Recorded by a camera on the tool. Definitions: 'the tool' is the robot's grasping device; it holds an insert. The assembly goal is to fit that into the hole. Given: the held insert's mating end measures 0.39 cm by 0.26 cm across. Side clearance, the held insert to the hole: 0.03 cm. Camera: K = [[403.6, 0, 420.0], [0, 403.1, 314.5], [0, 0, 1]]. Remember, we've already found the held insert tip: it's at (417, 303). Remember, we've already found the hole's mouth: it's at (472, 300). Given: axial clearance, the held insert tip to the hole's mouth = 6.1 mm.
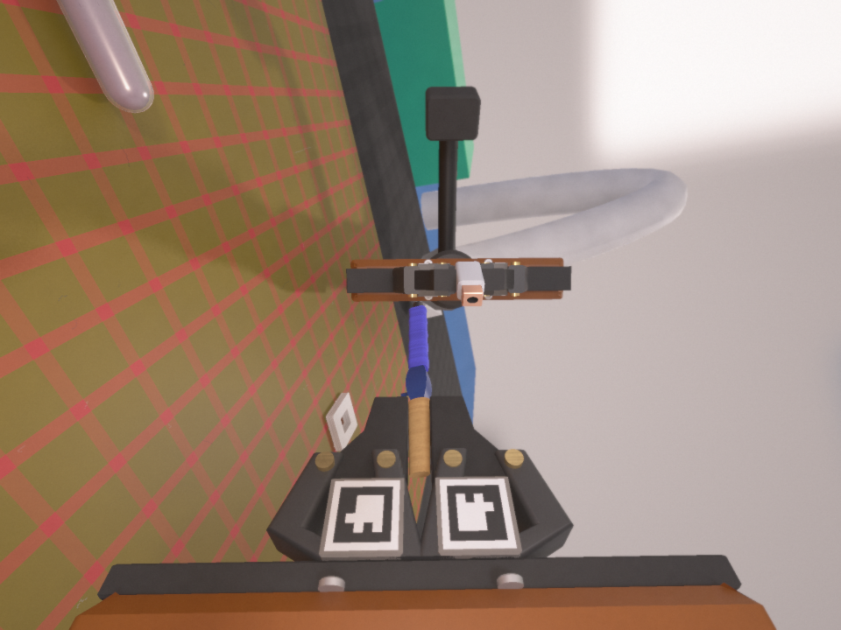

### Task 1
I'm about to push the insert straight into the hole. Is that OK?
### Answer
No. Roll the insert 17° clockwise, as seen from its tail end. Move the insert 22.6 mm right and 5.7 mm to the far side. Then slide it straight in.
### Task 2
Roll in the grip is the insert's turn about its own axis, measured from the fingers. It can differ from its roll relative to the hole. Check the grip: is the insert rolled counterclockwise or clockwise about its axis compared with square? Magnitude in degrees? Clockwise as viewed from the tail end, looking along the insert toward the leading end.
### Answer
Unclear from this view: somewhere between 7° clockwise and 25° counterclockwise. A closer look or another angle would help.
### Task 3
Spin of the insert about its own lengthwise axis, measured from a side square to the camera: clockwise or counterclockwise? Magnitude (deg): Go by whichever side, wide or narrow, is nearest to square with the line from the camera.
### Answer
Unclear from this view: probably between 10° clockwise and 23° counterclockwise. A closer look or another angle would help.
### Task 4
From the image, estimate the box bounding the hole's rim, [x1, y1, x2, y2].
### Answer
[467, 297, 477, 303]
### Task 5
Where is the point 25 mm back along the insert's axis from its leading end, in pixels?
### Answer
(418, 346)
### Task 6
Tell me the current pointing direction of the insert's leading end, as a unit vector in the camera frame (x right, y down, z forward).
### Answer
[-0.01, -0.63, 0.78]
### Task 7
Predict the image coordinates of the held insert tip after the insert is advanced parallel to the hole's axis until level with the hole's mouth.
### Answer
(417, 294)
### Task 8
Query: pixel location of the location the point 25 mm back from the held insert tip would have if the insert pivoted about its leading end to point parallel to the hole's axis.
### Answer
(418, 346)
